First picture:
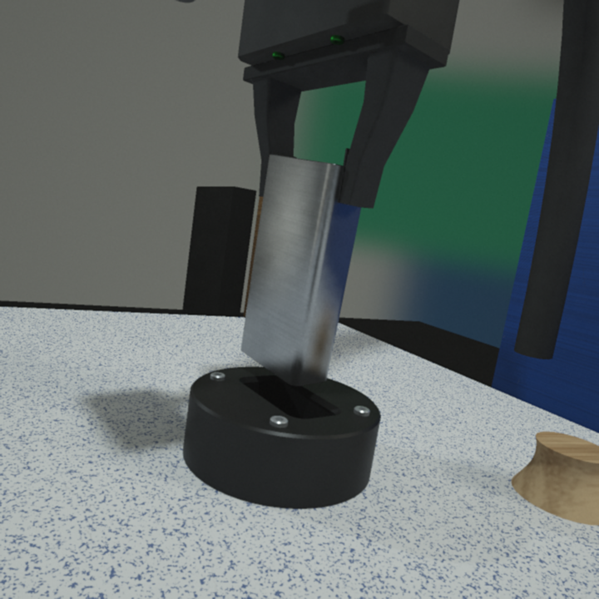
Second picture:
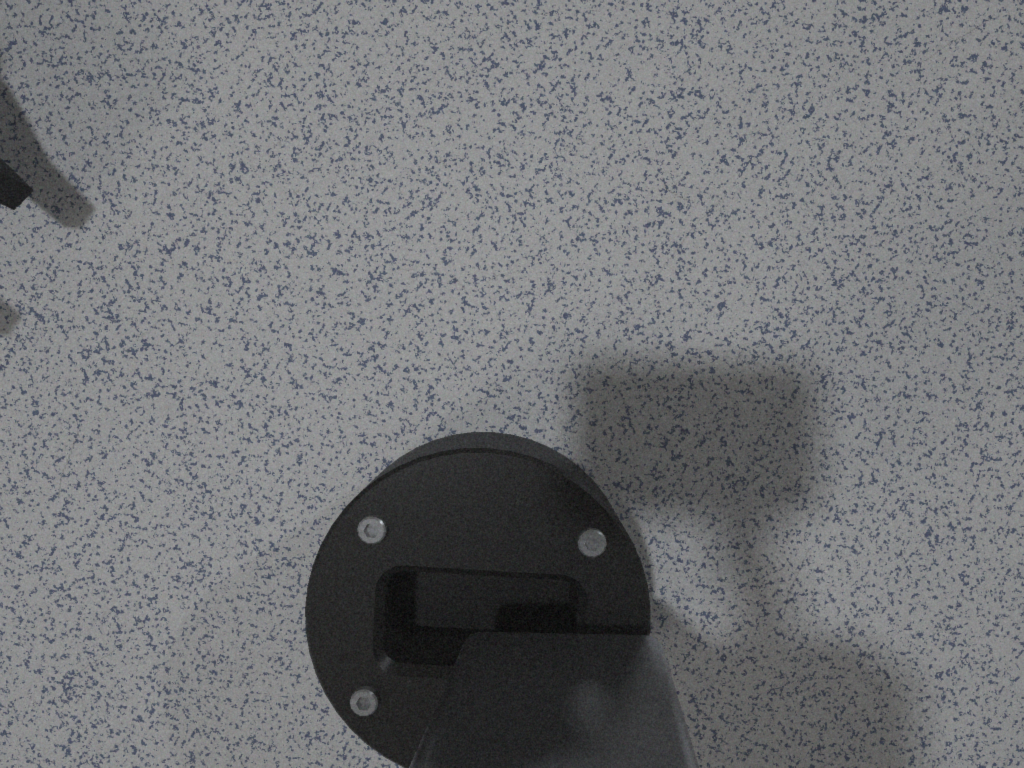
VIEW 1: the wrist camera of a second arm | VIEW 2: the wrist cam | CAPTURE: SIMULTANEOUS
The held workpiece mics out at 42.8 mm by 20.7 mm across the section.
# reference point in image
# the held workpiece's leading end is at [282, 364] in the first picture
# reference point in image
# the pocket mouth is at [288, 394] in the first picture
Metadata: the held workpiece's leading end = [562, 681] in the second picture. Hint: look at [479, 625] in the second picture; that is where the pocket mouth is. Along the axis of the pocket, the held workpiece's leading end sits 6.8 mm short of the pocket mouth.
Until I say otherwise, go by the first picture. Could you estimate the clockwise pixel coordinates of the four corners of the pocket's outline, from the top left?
[240, 378], [281, 376], [341, 412], [296, 417]
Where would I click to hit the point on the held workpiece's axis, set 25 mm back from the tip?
[291, 311]
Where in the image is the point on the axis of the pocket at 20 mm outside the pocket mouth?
[295, 347]
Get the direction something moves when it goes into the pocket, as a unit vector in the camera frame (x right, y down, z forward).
[-0.15, 0.98, 0.15]
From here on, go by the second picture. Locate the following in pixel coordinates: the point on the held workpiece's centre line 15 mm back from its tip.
[560, 719]
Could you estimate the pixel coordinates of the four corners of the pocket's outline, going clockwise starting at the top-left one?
[384, 573], [580, 584], [573, 677], [380, 666]
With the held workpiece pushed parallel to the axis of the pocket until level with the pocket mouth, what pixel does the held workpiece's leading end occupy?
[560, 664]
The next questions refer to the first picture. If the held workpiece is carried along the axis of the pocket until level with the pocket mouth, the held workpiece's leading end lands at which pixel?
[279, 378]
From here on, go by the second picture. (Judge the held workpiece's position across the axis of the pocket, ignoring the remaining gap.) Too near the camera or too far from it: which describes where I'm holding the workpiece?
Too far from it.
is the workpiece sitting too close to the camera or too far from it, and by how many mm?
too far from the camera, 9.2 mm
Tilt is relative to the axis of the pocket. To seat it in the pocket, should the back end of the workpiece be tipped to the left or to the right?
right
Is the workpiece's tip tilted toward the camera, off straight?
No.
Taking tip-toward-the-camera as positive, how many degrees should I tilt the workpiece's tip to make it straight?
3 degrees
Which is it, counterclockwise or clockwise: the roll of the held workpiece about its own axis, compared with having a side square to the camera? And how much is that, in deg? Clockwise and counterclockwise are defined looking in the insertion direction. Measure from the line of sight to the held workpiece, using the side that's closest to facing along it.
5° counterclockwise
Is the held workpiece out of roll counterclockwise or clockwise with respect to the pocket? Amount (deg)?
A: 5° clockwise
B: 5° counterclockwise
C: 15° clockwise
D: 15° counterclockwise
B
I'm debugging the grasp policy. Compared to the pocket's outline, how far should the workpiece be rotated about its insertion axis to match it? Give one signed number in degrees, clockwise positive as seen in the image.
5°
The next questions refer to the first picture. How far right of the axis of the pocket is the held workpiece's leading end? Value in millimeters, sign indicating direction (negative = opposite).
-4.5
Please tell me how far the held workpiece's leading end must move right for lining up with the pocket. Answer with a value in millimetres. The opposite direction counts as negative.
4.5
